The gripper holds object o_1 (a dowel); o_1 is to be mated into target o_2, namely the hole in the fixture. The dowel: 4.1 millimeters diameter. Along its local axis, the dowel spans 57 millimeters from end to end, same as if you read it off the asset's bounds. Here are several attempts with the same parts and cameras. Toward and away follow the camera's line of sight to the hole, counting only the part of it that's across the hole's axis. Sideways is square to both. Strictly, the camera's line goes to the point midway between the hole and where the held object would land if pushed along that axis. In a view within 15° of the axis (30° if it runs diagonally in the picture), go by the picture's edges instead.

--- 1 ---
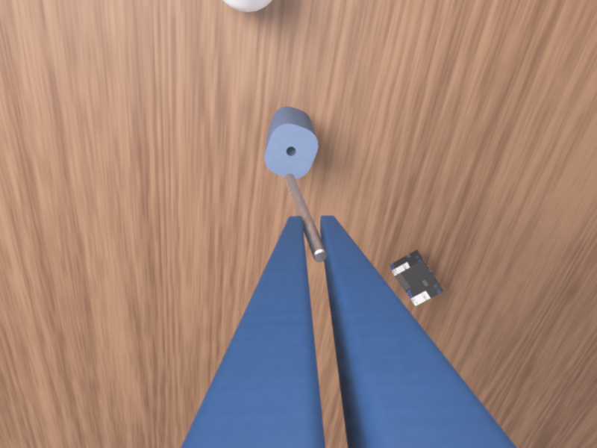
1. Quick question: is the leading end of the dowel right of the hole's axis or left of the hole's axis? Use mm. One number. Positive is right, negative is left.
-1.5
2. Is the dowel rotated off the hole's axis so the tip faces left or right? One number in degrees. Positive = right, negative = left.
-7.6
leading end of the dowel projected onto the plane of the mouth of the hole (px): (288, 156)

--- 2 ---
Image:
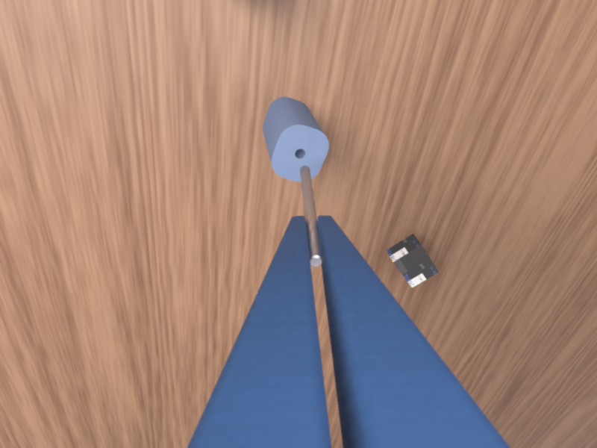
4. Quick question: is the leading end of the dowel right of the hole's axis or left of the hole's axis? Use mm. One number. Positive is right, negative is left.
-0.8
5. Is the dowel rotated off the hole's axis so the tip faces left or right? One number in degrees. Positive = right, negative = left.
7.1
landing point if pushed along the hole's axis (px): (299, 156)

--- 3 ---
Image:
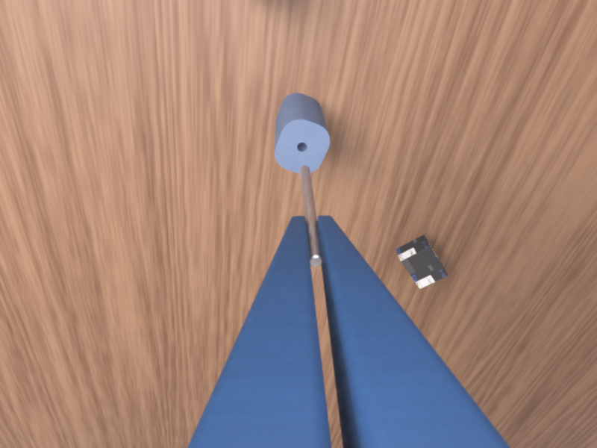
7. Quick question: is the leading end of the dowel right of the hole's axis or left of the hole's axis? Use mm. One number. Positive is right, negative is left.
0.0
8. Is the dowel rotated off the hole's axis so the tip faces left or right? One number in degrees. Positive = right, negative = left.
0.0
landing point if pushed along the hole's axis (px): (302, 147)

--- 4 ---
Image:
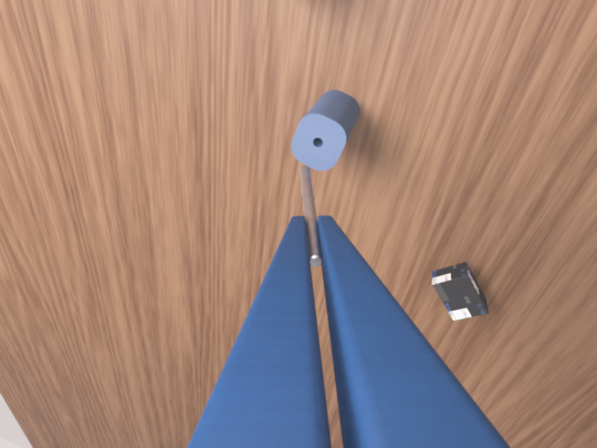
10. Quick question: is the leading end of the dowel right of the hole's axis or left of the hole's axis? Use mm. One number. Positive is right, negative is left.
0.1
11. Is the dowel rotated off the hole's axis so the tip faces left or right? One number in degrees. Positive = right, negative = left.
-18.4
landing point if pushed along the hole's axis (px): (318, 148)

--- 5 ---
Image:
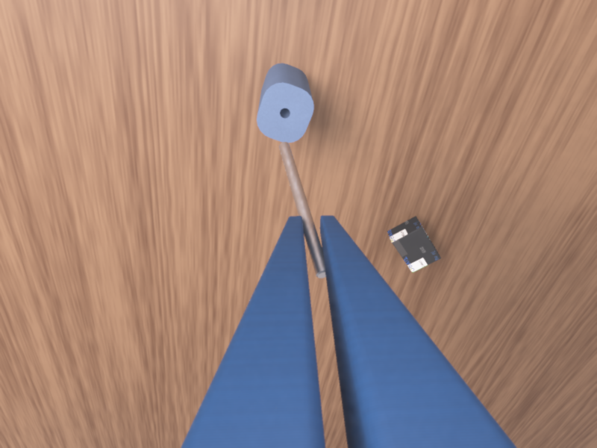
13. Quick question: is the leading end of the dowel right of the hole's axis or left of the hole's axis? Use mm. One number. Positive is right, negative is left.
-0.8
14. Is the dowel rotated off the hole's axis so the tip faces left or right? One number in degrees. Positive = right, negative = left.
-10.6
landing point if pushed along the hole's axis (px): (283, 120)

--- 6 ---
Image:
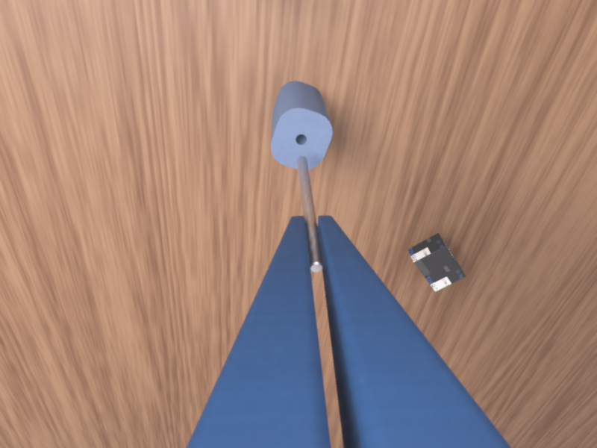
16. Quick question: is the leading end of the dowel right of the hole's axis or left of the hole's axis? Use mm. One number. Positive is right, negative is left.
-0.7
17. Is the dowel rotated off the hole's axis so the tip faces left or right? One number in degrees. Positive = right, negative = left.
-0.8
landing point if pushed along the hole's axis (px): (300, 152)

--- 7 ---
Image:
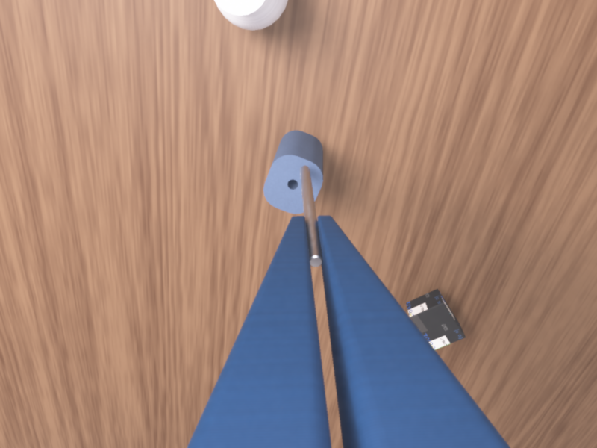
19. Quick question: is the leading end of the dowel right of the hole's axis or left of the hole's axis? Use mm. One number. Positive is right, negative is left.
3.9
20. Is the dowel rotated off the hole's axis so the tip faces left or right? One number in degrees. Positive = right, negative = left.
-6.6
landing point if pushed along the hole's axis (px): (305, 167)

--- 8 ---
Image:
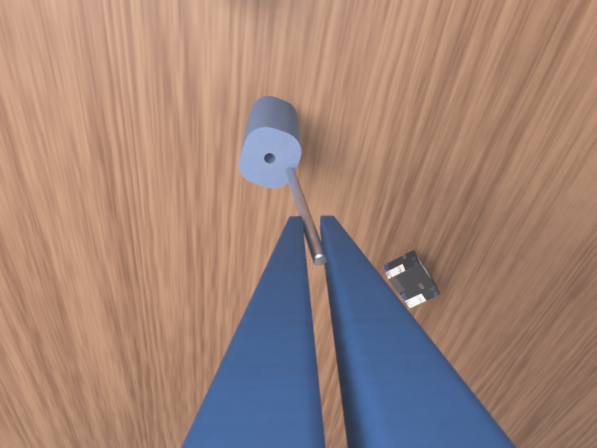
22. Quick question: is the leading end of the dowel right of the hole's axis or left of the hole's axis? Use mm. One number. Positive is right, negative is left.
8.1
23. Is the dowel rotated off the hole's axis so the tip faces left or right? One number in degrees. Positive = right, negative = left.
-7.4
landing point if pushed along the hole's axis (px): (289, 169)
